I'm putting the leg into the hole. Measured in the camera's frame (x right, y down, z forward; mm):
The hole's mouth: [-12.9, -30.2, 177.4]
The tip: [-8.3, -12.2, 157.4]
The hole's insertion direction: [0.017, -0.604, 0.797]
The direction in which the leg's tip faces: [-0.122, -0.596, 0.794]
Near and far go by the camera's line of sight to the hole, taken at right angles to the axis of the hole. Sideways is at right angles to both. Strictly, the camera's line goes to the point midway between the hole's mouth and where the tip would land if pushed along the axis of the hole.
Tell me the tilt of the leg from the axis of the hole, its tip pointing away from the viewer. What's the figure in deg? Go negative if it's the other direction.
+1

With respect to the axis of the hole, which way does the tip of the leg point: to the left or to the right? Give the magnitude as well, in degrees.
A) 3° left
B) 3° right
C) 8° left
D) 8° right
C

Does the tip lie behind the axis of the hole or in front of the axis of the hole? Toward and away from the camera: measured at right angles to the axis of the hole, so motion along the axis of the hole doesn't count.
behind

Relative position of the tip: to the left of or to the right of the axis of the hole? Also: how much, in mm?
5.4 mm right
